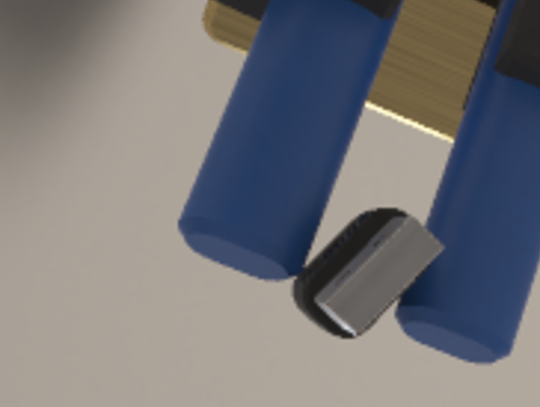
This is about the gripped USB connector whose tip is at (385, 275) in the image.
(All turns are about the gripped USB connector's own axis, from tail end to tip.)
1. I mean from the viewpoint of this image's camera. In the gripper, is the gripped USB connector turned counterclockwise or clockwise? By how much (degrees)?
Clockwise, 22°
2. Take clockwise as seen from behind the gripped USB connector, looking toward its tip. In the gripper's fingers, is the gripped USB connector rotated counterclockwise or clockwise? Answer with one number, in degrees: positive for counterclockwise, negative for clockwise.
22
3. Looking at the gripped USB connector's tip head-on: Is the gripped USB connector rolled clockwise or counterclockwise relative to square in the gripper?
Clockwise
